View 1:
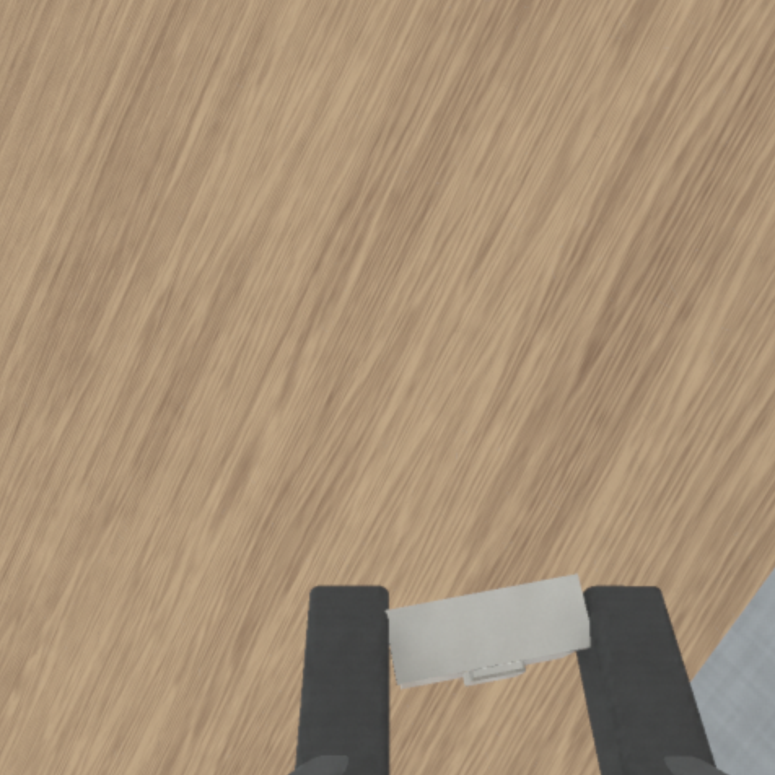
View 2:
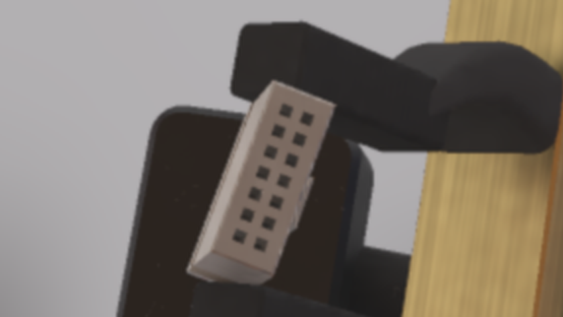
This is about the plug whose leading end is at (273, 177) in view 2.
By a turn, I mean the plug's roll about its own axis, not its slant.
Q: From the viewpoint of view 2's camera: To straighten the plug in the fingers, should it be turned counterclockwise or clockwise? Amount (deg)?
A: Counterclockwise, 11 deg
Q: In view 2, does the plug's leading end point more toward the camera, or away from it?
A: Toward
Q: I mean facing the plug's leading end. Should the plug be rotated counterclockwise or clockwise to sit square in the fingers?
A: Counterclockwise
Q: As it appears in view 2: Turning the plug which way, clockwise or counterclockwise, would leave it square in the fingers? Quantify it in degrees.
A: Counterclockwise, 11 deg
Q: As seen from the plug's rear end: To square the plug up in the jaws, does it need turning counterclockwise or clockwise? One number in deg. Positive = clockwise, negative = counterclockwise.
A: 11
